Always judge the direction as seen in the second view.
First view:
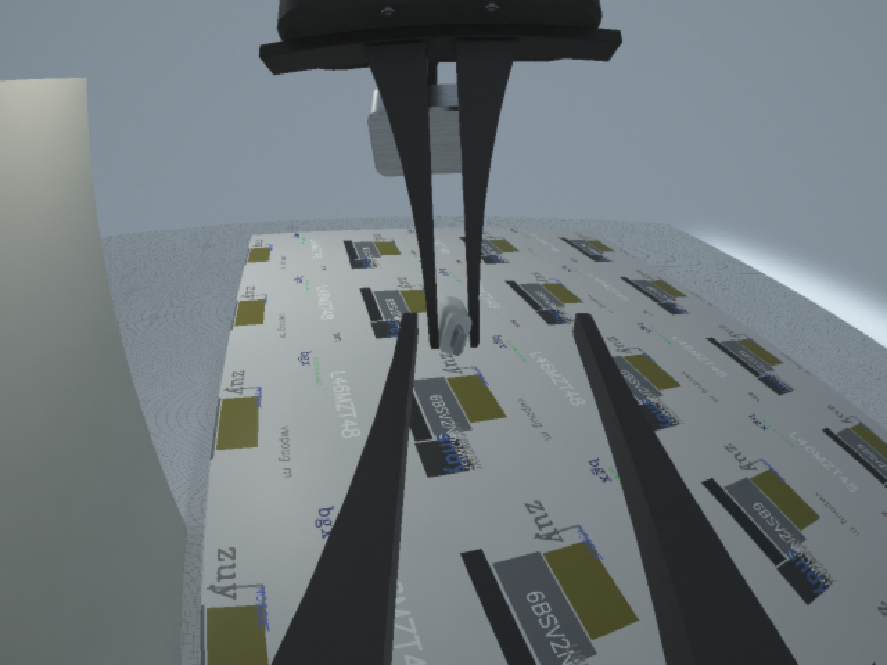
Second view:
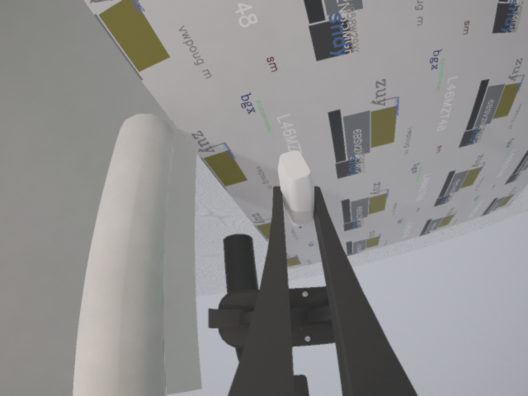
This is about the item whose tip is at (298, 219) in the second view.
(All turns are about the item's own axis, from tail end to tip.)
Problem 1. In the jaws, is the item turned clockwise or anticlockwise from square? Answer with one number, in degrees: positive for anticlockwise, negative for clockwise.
18

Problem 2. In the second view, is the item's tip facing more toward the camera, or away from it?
Away
